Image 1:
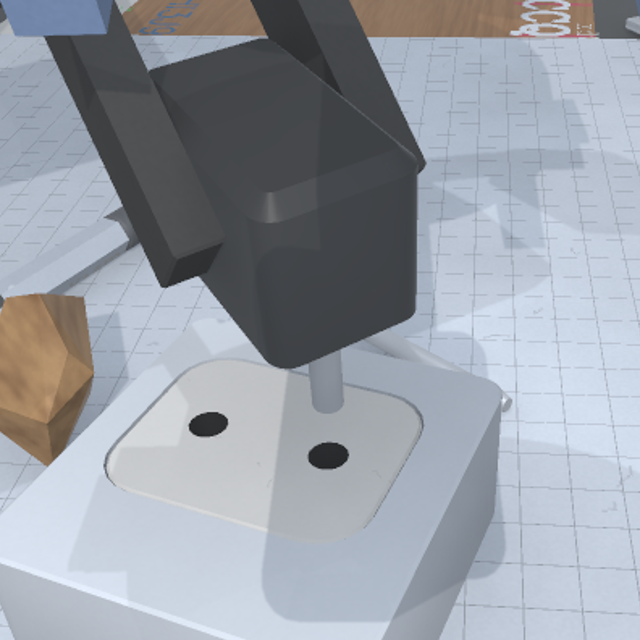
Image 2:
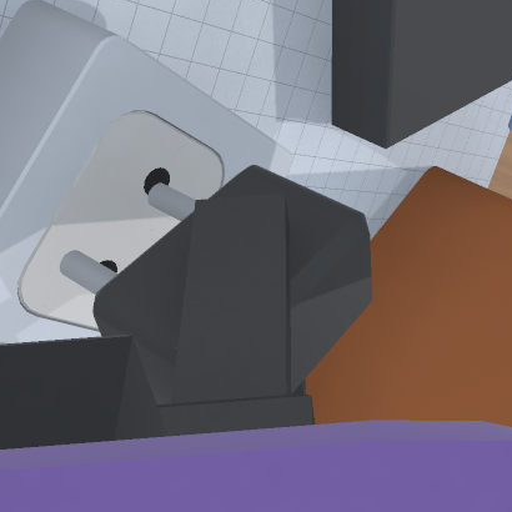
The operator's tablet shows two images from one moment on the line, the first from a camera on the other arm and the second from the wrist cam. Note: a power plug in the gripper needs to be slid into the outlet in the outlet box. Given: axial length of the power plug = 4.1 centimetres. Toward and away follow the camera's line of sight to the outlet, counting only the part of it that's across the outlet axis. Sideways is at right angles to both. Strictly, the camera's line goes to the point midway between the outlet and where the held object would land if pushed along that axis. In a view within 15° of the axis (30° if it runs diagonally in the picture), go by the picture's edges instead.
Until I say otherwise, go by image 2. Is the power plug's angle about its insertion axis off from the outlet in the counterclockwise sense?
No.

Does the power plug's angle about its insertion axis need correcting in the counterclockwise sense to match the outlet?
Yes.

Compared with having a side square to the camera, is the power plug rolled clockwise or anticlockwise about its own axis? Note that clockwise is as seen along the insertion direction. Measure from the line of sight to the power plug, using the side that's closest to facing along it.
Clockwise

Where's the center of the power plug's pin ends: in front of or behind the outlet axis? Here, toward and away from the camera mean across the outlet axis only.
In front

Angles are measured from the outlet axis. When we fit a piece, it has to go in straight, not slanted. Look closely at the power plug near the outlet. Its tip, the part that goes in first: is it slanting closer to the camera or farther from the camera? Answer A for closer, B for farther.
A

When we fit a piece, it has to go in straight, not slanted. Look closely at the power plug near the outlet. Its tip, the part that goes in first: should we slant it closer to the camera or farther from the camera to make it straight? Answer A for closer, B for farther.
B
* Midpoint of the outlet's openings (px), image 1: (267, 439)
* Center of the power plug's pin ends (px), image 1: (295, 364)
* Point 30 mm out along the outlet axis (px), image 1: (243, 252)
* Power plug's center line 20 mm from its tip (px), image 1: (282, 253)
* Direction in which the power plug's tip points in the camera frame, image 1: [0.01, 0.70, 0.71]
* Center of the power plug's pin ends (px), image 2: (114, 226)
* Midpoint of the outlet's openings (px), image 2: (130, 228)
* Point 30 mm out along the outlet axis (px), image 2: (240, 303)
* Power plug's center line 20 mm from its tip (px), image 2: (202, 275)
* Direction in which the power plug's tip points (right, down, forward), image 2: [-0.82, -0.36, 0.46]
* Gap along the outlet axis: 6.5 mm
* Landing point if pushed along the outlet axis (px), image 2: (92, 211)
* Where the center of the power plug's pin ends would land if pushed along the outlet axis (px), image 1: (298, 400)

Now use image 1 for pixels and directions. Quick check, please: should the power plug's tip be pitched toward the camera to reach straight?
Yes
